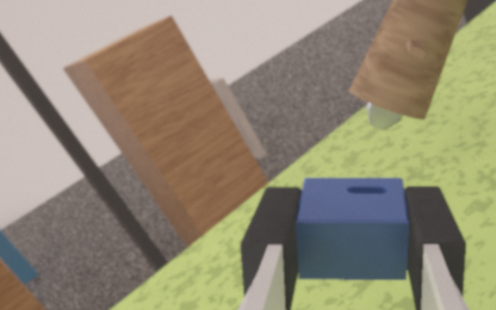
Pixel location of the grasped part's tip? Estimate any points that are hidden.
x=377, y=127

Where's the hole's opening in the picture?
x=367, y=189

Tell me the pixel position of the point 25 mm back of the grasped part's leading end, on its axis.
x=424, y=17

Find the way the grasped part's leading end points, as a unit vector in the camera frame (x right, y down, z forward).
[-0.34, 0.85, 0.39]

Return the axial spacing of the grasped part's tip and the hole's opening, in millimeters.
17 mm

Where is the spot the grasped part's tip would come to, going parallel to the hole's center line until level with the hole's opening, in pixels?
x=376, y=194

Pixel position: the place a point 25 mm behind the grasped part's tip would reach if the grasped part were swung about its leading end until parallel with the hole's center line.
x=379, y=10

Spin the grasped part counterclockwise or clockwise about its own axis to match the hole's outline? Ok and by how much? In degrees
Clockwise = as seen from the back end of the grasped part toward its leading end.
counterclockwise, 2°

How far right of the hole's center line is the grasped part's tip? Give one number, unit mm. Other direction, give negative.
2

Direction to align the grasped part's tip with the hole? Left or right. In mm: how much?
left, 2 mm

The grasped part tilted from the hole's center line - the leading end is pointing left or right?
left

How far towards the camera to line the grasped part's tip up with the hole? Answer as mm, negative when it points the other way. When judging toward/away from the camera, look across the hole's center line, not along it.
-2

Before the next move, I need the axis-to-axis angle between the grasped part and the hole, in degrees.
21°
